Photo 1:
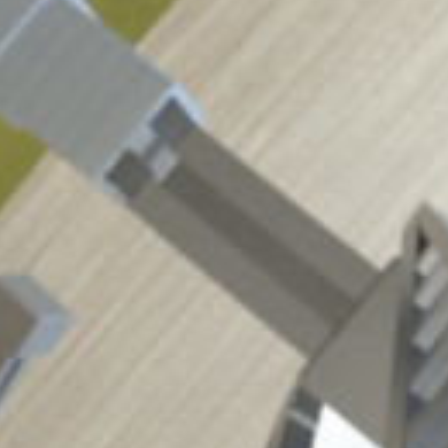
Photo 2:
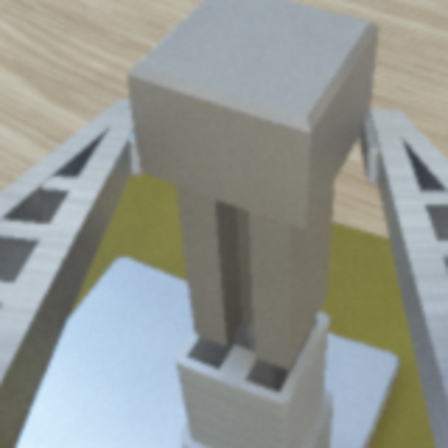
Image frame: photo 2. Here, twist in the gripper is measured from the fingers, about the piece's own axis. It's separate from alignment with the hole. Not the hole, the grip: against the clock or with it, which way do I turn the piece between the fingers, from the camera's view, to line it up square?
against

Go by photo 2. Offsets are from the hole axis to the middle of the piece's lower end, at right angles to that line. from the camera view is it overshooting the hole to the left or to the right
to the right

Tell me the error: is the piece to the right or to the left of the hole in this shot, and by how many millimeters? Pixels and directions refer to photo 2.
To the right, 1.6 millimeters
